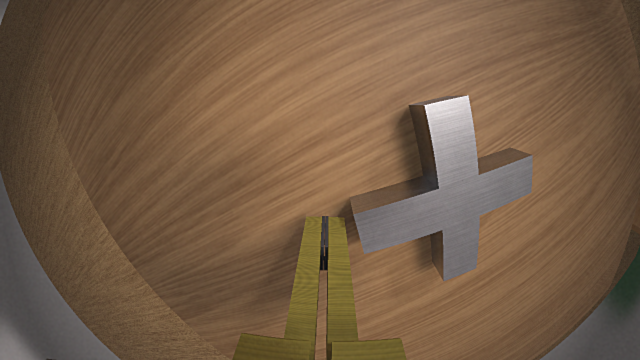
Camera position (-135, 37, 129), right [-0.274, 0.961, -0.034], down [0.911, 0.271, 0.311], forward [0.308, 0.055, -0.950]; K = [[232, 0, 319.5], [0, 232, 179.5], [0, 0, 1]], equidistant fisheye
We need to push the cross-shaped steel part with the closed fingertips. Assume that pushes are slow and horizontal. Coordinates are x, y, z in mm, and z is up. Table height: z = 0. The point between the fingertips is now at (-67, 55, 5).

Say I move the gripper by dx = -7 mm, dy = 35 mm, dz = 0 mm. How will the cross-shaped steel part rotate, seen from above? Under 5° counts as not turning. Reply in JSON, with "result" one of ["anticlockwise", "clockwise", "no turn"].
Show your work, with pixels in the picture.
The push goes from (324, 227) to (382, 230).
In the picture, it goes mostly right.
The center of mass is at (451, 195). Projected to the push's height, it's at (447, 191).
The push's line passes below the center of mass.
Pushing right, below the center of mass, turns it counterclockwise.
Answer: {"result": "anticlockwise"}
